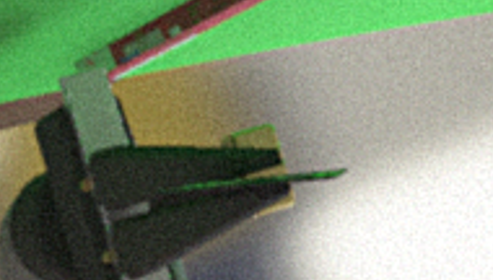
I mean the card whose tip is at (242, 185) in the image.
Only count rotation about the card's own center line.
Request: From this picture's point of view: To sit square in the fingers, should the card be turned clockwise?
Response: No
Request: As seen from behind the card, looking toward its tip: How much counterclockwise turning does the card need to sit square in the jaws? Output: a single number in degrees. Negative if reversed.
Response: -11
